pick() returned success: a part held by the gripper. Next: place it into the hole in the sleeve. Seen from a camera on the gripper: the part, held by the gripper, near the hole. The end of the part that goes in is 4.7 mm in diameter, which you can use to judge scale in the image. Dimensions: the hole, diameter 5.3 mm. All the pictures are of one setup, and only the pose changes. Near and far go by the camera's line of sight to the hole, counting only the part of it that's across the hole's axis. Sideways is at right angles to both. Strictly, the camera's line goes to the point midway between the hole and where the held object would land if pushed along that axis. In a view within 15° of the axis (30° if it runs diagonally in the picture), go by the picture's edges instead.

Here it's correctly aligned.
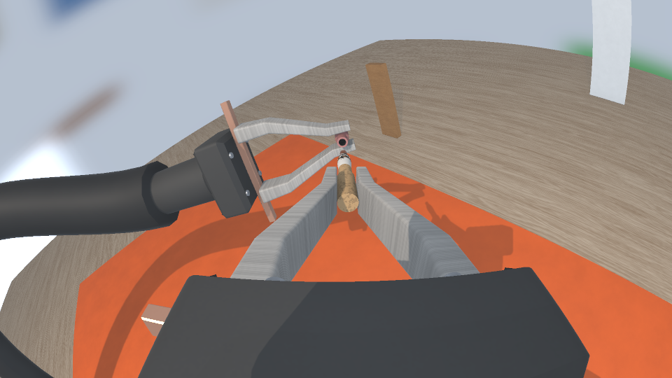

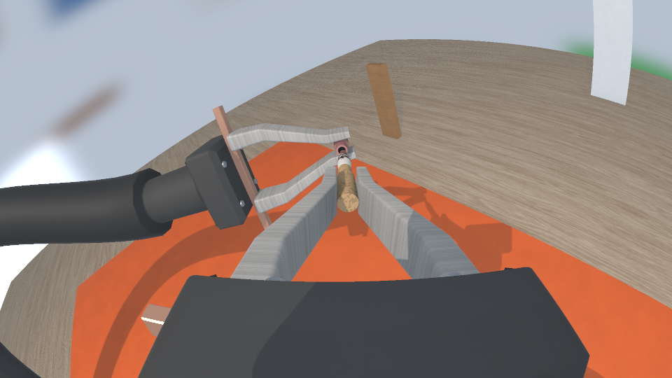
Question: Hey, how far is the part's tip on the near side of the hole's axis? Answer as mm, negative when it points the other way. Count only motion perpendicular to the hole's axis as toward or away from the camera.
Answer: 2
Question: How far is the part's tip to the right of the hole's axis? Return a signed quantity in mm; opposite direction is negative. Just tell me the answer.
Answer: 1
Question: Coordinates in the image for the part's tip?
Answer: (343,153)
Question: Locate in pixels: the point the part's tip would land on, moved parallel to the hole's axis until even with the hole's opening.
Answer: (342,148)

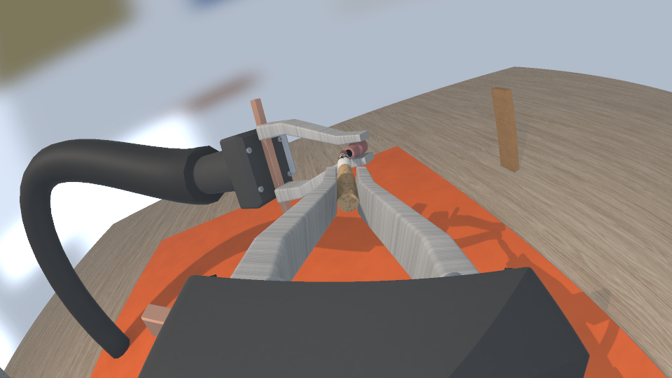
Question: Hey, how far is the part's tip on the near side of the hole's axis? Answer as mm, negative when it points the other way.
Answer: -2
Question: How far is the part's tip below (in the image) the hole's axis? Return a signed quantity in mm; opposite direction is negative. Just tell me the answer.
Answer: -2
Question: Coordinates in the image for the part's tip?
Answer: (343,153)
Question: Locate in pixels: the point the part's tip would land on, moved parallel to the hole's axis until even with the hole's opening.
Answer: (345,152)

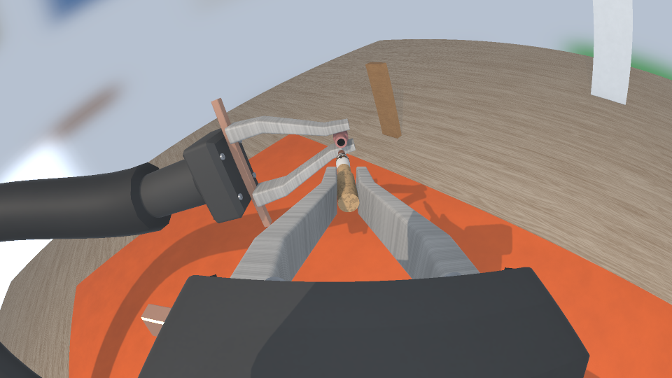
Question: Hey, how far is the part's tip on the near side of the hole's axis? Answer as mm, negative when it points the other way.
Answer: -4
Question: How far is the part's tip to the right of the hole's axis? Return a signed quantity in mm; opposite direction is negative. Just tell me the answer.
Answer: 0
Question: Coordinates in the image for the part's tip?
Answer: (341,153)
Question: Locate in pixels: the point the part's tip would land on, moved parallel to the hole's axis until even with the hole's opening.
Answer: (341,148)

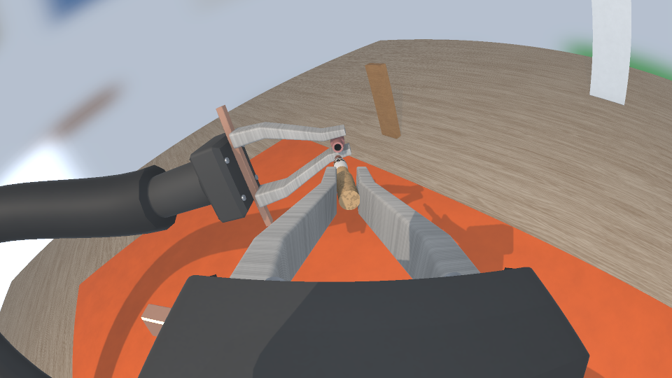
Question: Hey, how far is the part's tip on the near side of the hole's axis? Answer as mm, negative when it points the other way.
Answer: 0
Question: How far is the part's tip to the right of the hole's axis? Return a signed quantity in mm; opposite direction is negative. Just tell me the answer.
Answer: 0
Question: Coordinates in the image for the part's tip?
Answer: (338,158)
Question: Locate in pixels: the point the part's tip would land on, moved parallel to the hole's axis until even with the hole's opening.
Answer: (337,147)

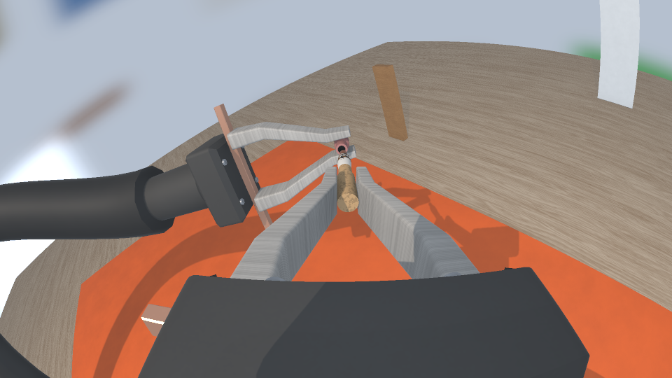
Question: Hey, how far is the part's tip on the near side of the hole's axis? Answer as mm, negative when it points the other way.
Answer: 1
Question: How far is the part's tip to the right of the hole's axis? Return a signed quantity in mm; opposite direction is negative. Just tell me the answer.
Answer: 1
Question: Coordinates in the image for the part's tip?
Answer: (343,153)
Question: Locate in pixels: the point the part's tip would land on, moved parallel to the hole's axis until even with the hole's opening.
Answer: (343,148)

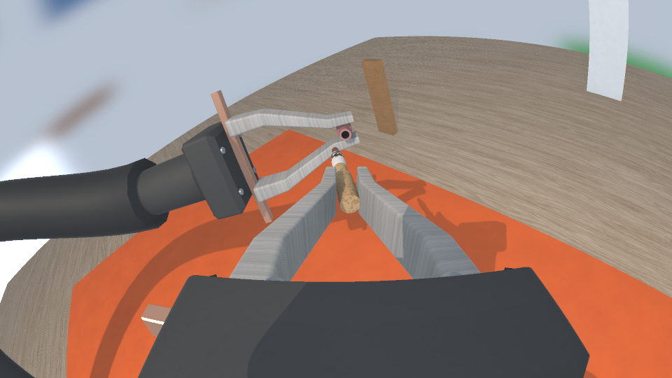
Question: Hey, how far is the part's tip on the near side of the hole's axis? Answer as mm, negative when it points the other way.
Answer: -7
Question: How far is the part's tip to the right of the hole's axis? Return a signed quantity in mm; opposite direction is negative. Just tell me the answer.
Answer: -8
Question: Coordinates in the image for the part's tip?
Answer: (335,150)
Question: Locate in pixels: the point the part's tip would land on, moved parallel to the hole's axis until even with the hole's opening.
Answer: (334,146)

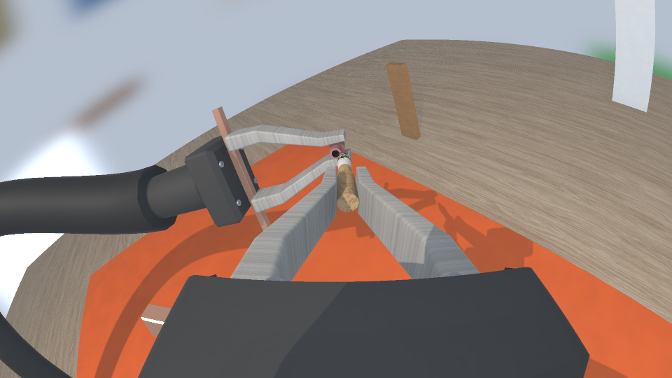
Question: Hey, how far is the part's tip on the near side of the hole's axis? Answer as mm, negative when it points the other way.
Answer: 5
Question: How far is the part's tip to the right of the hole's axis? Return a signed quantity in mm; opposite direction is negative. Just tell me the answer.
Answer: 5
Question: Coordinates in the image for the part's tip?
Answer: (343,153)
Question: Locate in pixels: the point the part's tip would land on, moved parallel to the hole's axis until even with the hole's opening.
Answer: (344,148)
